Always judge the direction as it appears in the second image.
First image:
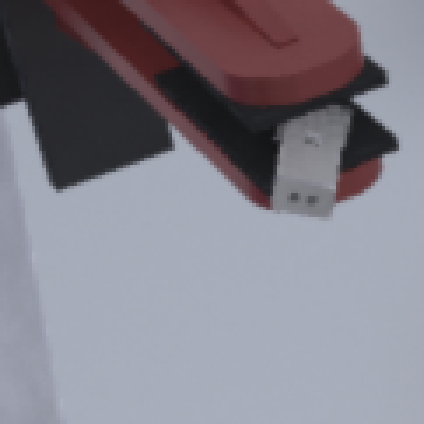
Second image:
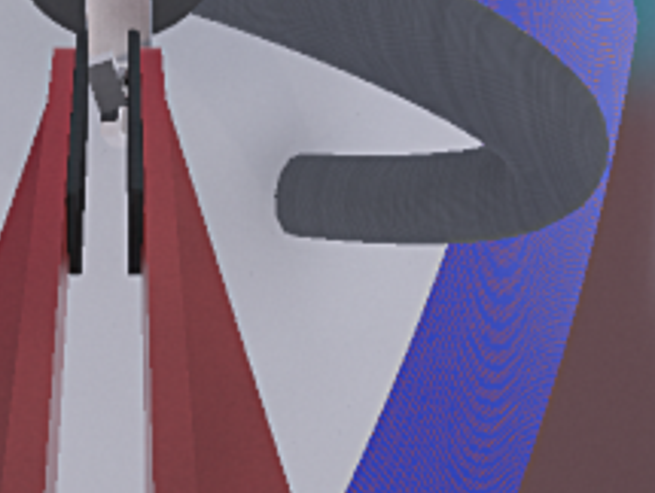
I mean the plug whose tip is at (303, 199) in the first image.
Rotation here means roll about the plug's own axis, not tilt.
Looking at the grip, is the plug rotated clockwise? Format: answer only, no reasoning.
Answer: No
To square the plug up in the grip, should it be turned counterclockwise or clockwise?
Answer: Clockwise
